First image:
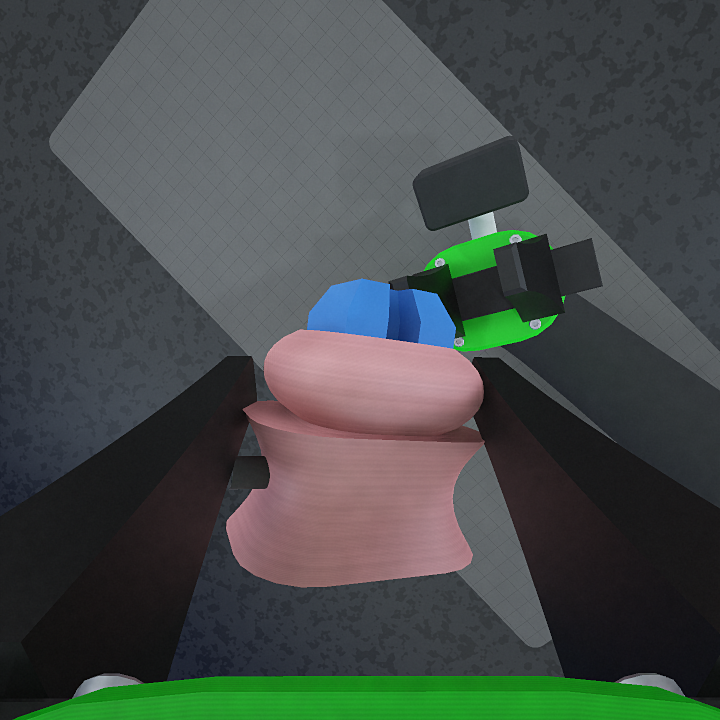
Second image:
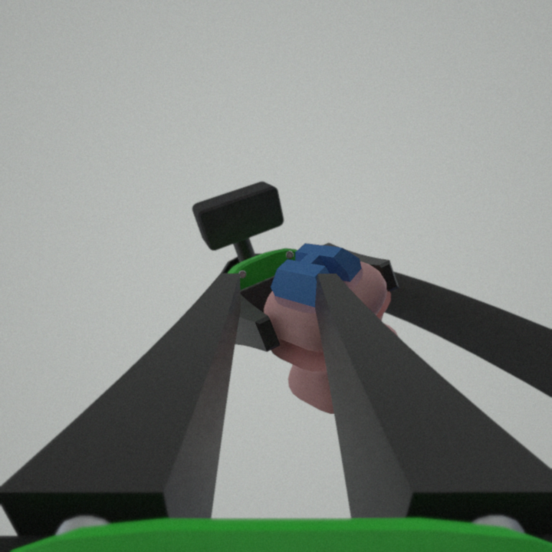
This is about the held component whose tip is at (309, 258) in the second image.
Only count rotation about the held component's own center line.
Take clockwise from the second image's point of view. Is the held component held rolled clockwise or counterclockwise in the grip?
counterclockwise
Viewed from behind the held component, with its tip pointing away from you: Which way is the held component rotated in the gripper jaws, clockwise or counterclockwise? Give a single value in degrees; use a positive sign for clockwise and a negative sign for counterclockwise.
24
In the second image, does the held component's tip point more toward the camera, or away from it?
toward
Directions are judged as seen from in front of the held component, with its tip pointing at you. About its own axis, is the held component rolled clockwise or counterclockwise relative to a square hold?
counterclockwise
